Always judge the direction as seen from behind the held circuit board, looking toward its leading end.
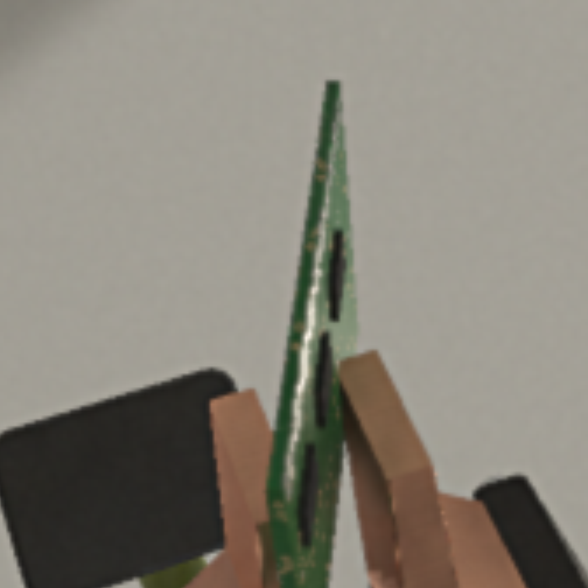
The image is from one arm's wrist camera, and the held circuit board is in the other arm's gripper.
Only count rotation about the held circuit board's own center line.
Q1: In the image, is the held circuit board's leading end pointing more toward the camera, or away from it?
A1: toward
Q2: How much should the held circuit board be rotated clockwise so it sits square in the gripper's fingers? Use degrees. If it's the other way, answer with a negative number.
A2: 24
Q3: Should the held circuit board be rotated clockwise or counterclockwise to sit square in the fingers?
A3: clockwise
